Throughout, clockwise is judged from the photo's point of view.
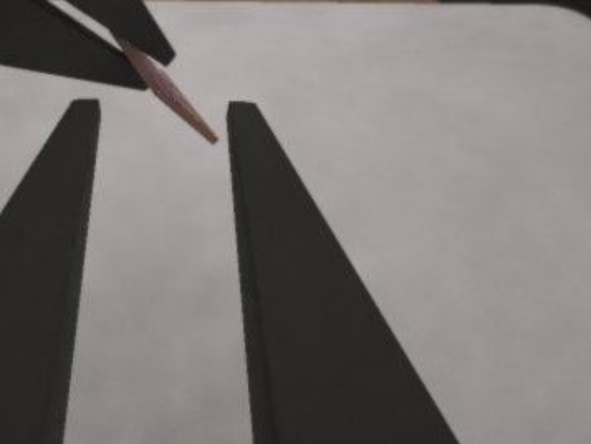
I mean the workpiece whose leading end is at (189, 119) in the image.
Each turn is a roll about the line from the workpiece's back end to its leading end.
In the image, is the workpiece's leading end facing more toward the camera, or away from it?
Toward

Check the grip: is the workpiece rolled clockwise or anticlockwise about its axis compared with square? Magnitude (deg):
Clockwise, 7°

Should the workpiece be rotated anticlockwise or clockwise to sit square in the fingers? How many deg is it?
Anticlockwise, 7°
